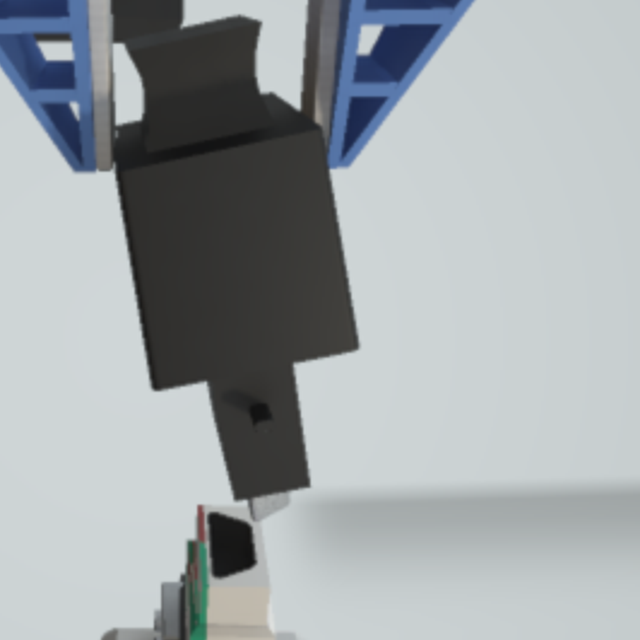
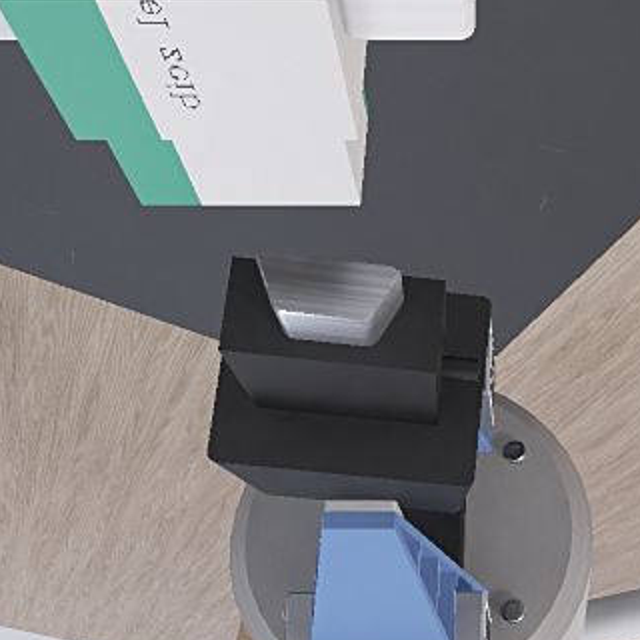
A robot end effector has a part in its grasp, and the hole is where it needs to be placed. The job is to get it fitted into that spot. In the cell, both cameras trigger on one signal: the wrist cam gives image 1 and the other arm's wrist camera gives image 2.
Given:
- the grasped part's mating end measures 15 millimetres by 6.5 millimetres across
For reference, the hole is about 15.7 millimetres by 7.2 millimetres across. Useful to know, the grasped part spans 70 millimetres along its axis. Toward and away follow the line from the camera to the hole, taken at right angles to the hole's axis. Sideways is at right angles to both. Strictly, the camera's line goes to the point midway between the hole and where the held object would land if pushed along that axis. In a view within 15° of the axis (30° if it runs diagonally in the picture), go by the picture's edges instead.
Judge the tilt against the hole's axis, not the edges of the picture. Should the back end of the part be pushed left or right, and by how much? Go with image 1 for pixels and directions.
Right, 13°
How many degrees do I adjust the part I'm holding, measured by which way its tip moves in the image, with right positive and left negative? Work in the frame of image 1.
-13°
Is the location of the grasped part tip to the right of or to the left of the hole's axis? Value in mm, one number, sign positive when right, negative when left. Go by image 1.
5
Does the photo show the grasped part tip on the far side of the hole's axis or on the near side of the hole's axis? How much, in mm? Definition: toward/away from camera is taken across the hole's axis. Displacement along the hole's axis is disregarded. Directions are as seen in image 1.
3 mm to the near side
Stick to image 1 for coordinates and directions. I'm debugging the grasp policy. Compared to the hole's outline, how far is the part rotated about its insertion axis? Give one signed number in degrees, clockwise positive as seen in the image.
-4°
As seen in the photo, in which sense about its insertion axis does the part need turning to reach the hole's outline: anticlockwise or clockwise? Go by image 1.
clockwise
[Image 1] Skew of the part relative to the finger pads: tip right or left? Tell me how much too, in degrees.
10° right
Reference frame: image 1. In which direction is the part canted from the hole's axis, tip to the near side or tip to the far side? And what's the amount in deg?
3° to the near side
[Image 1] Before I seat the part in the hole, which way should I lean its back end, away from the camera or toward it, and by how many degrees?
Toward the camera, by 3 degrees.
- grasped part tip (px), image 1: (265, 491)
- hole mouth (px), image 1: (231, 543)
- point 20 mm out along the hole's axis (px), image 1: (239, 448)
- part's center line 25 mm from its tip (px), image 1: (241, 350)
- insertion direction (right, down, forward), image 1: [-0.01, 0.87, 0.49]
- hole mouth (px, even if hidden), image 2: (257, 156)
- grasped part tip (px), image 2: (325, 287)
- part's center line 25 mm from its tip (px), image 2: (349, 364)
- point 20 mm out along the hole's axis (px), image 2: (304, 284)
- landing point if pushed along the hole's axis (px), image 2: (293, 192)
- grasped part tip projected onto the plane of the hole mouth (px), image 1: (258, 559)
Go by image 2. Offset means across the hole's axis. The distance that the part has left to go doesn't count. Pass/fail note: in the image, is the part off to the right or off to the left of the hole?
Off to the right
